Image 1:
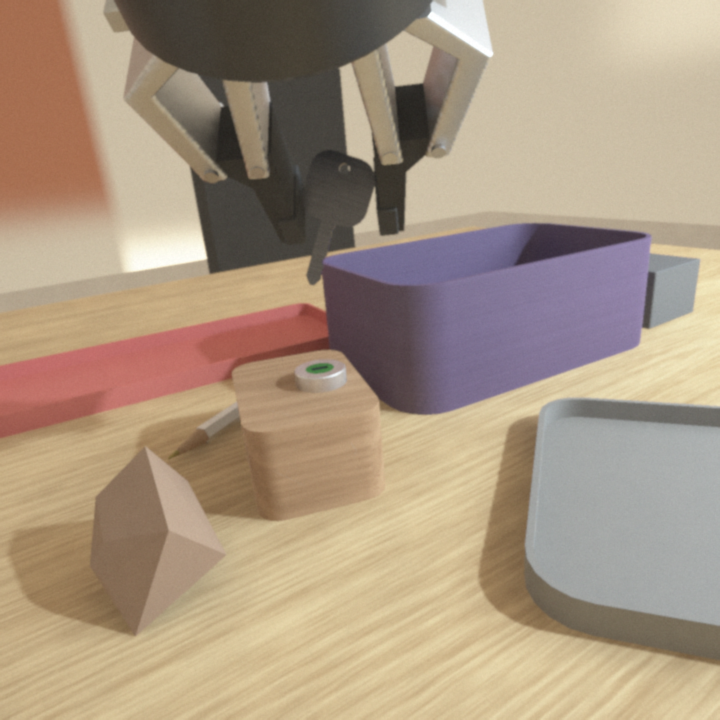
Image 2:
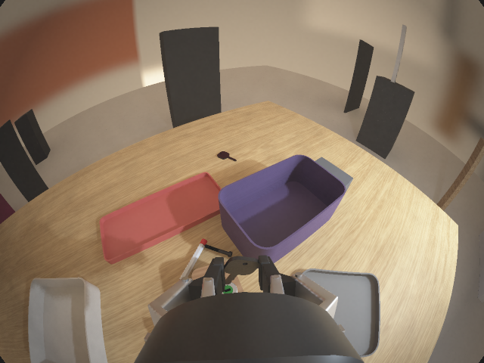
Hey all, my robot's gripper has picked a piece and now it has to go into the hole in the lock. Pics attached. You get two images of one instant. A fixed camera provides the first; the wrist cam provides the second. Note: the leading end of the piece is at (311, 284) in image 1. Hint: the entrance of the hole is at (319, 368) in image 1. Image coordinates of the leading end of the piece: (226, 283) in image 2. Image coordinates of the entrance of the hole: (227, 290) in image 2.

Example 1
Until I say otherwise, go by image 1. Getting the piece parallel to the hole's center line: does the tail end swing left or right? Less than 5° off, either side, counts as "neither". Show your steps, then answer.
Tip at (311, 284)
50 mm back along its center line: (347, 159)
If it were straight, that would be at (296, 152)
The difference has a component of 50.7 px right
At about 2.66 px/mm, that's 50.7 / 2.66 = 19.1 mm
Its tail end leans asin(19.1 / 50) = 22° that way, so its tip points left
Answer: left
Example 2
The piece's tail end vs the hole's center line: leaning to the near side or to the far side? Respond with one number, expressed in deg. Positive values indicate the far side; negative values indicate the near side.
5
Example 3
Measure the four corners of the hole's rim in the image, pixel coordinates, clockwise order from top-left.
(310, 368), (326, 365), (328, 368), (312, 370)
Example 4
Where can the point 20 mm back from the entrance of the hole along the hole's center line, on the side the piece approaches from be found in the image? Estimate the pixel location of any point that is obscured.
(314, 323)
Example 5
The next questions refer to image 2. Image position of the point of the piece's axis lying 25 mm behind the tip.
(235, 273)
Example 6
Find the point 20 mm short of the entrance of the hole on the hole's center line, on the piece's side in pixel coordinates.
(226, 286)
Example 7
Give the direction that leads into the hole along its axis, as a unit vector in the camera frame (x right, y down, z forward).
[-0.01, 0.72, 0.70]
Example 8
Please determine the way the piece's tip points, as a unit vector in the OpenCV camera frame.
[-0.37, 0.76, 0.53]
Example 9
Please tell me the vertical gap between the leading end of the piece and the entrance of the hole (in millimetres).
36.8 mm
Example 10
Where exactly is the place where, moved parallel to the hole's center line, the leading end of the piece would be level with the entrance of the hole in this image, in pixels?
(228, 291)
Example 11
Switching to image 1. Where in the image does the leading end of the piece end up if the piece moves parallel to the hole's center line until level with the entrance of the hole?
(321, 369)
